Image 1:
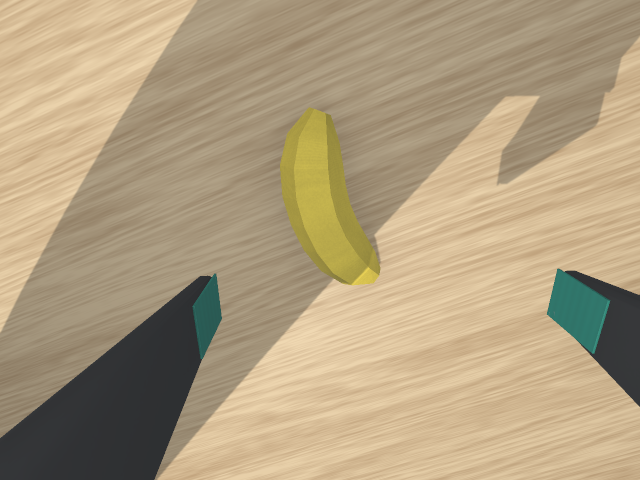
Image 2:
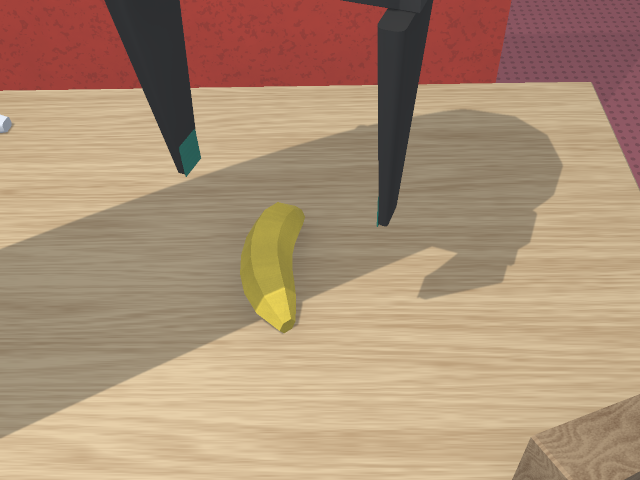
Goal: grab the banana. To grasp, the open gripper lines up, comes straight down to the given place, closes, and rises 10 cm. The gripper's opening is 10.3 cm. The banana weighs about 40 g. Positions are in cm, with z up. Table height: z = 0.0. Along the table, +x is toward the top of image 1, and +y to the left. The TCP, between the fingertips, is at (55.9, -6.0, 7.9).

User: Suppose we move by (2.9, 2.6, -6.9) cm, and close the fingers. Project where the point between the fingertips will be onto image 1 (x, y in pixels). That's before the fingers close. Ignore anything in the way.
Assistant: (306, 167)

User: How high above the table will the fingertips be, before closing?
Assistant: 1.0 cm

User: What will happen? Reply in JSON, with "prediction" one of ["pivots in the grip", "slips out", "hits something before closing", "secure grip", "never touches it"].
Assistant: {"prediction": "secure grip"}
